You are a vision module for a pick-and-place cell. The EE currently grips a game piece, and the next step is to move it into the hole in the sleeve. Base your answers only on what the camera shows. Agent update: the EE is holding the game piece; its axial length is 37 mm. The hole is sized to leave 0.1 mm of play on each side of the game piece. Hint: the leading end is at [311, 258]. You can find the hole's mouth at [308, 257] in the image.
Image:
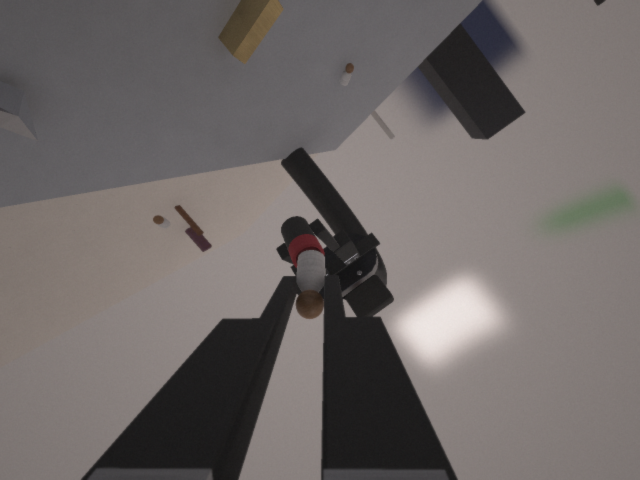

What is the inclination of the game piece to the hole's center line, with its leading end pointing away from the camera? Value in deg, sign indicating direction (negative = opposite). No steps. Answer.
-3
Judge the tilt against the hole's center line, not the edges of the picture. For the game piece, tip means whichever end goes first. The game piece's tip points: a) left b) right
b
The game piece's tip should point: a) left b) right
a
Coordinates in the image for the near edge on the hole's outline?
[304, 248]
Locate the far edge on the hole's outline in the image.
[312, 265]
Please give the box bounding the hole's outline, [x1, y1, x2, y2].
[295, 246, 321, 267]
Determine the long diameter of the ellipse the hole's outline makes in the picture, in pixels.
27
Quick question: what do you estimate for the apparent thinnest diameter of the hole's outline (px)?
19
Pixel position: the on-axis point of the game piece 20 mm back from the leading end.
[310, 287]
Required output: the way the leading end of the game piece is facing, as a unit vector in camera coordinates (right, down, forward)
[0.00, -0.72, 0.70]
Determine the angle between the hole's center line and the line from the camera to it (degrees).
44
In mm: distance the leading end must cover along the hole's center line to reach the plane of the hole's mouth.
2.9 mm
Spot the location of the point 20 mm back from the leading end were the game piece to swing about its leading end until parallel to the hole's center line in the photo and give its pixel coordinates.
[323, 281]
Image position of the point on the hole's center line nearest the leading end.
[310, 260]
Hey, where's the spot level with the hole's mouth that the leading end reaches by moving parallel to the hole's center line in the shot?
[310, 255]
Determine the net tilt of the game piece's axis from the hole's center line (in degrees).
22
